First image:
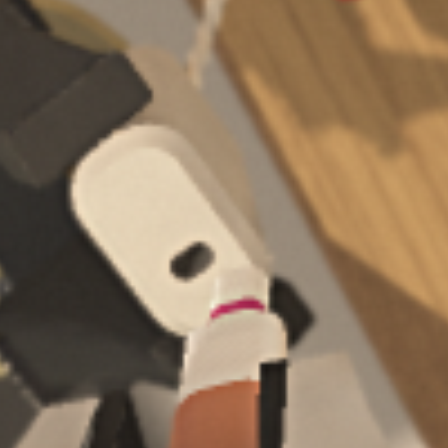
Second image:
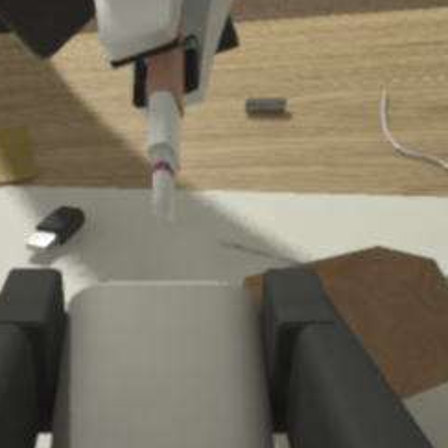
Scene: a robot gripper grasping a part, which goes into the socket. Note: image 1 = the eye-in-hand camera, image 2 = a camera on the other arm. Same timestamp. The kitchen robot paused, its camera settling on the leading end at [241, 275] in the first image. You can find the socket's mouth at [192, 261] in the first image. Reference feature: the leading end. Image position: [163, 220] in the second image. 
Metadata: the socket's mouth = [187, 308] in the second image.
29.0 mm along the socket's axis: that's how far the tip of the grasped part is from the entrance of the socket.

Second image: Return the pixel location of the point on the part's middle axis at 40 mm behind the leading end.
[165, 85]

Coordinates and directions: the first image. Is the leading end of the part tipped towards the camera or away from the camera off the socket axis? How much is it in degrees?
towards, 4 deg

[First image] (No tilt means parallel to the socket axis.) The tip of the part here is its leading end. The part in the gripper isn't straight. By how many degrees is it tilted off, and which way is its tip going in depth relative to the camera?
4°, tip toward the camera

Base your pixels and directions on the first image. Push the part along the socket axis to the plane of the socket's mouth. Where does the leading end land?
[226, 201]

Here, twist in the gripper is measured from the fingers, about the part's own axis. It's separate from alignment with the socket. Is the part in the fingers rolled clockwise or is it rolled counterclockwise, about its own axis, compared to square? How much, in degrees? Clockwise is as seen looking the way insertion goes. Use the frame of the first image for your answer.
counterclockwise, 4 deg

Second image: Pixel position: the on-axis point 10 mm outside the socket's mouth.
[186, 262]

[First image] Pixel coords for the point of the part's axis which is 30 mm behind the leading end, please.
[232, 408]

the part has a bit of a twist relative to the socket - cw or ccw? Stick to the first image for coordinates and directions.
cw

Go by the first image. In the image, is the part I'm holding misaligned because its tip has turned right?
Yes

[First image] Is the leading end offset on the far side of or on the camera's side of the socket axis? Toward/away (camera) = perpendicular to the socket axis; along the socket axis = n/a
camera's side

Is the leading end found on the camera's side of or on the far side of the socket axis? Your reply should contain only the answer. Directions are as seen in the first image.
camera's side

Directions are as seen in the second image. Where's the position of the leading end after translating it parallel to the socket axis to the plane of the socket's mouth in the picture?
[162, 338]

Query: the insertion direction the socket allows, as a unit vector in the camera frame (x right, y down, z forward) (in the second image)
[0.00, 0.77, -0.64]

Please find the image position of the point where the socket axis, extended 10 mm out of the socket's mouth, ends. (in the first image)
[195, 287]

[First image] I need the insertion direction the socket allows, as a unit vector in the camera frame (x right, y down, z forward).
[-0.03, -0.34, 0.94]

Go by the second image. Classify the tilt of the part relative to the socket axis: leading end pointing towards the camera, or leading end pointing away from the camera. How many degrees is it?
away, 7 deg

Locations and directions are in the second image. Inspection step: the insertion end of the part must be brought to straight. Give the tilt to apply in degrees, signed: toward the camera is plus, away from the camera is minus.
7°

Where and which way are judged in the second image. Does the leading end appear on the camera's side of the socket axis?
no

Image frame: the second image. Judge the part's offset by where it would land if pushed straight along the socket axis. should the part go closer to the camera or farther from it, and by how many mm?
closer to the camera, 8 mm
